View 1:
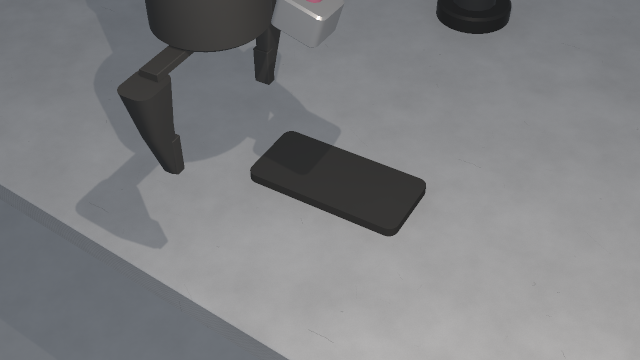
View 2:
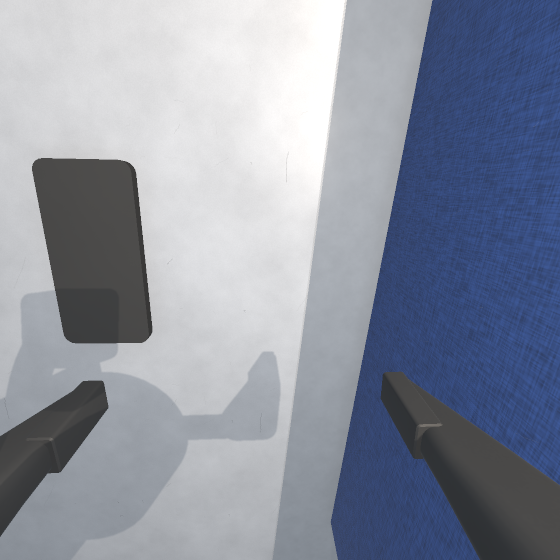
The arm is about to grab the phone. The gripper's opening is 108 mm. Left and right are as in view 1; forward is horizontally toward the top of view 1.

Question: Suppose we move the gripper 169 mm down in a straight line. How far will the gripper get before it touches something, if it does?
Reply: About 163 mm
